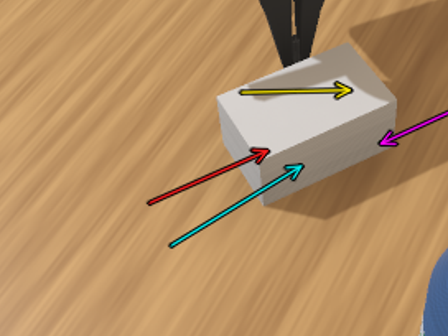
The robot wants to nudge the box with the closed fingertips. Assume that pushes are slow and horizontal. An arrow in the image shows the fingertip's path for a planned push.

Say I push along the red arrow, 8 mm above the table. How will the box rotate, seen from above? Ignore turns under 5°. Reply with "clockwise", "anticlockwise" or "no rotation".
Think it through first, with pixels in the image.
The push goes from (149, 203) to (267, 150).
In the image, it goes mostly right.
The center of mass is at (306, 122). Projected to the push's height, it's at (307, 133).
The push's line passes through the center of mass.
Pushing right, through the center of mass, slides it with almost no turn.
Answer: no rotation
